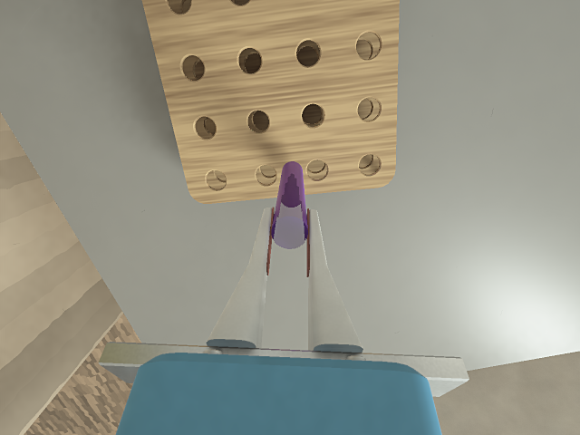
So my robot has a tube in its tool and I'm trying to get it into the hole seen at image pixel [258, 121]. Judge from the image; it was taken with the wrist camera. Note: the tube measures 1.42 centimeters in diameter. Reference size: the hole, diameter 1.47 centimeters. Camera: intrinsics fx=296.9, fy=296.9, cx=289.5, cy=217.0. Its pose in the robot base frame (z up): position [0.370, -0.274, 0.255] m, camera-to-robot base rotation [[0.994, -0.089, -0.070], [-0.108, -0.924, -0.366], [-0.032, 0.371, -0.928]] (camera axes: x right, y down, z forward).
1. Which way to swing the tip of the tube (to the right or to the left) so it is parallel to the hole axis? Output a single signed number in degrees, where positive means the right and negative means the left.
1

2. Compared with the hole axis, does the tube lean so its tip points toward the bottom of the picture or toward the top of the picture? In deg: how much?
Up, 1 degree

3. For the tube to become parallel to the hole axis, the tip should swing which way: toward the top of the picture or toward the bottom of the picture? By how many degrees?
Down, 1 degree

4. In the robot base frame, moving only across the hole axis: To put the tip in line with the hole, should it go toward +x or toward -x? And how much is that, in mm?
-x, 20 mm

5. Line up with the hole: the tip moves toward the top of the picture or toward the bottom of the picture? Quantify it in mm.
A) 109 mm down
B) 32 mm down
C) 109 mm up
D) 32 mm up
D

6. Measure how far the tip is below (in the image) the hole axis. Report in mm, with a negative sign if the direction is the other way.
32

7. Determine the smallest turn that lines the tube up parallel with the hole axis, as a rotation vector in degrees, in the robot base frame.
[-1, -1, 0]

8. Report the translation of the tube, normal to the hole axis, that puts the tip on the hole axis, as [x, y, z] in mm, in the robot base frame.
[-19.7, 34.1, 0.0]

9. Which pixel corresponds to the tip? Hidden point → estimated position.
(292, 171)

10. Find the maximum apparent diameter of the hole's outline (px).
23 px

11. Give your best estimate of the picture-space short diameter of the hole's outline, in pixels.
21 px

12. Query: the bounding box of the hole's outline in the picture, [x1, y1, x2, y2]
[247, 110, 269, 133]

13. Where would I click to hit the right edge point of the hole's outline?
(269, 121)

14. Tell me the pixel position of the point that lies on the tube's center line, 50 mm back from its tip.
(291, 194)

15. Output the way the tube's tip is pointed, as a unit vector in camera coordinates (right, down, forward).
[0.02, -0.39, 0.92]

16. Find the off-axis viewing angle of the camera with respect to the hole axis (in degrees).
9 degrees

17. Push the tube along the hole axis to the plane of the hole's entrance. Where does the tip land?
(292, 168)

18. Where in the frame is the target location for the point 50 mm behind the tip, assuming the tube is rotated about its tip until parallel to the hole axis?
(290, 192)
